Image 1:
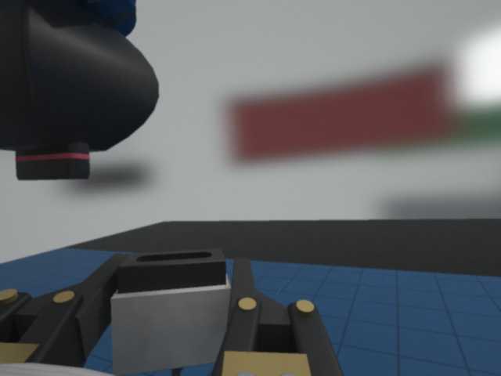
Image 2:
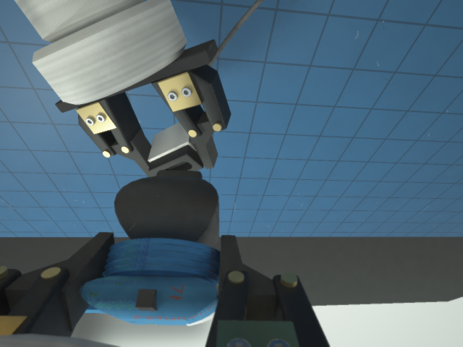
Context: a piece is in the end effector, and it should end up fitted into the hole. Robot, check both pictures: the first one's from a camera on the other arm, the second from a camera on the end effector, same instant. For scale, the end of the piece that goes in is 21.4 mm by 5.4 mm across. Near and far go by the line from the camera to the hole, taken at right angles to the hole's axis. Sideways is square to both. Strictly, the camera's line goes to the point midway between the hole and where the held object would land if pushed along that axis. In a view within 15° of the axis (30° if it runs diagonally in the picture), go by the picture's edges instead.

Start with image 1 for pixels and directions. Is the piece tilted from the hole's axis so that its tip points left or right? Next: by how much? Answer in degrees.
0.0°
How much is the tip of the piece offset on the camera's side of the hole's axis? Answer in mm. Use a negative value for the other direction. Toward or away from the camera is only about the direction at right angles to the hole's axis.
14.3
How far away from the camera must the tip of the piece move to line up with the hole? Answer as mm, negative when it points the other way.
14.3
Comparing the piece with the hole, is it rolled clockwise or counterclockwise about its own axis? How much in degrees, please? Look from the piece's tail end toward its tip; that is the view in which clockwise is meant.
clockwise, 34.0°
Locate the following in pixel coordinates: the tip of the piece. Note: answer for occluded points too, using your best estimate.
(52, 179)
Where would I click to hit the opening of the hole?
(175, 256)
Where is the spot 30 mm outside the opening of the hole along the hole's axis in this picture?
(173, 166)
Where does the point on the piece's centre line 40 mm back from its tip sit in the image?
(46, 8)
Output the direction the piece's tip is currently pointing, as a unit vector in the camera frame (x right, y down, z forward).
[0.01, 1.00, 0.04]
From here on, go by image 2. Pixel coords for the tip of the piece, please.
(180, 173)
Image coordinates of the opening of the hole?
(175, 170)
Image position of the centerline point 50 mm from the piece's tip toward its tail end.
(162, 283)
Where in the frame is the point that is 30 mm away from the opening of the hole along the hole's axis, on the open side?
(168, 212)
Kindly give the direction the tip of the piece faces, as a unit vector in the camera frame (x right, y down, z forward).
[0.01, -0.82, 0.57]
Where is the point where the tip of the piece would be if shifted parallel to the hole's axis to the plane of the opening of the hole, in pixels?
(186, 134)
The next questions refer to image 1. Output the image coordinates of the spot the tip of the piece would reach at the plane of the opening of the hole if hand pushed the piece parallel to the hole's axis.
(56, 285)
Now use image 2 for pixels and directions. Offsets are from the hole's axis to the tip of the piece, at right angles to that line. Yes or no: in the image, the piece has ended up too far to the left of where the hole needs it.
No
